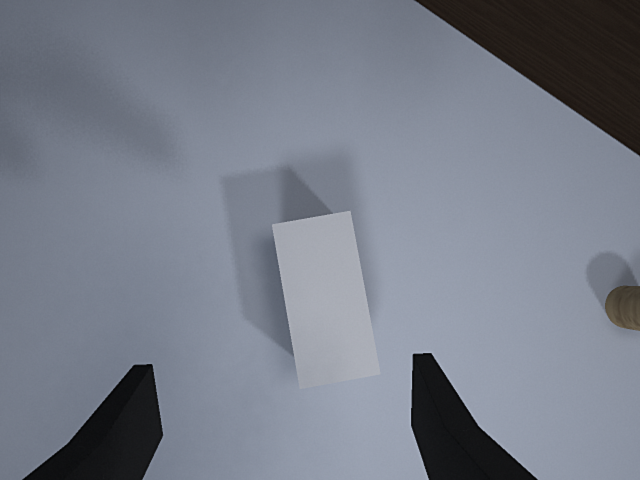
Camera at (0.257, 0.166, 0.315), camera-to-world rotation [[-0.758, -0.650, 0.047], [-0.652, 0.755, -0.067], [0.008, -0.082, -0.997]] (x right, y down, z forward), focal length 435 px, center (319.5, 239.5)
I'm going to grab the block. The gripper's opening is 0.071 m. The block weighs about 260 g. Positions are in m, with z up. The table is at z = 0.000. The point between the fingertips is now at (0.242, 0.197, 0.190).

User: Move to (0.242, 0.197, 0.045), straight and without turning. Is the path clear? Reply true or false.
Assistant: false
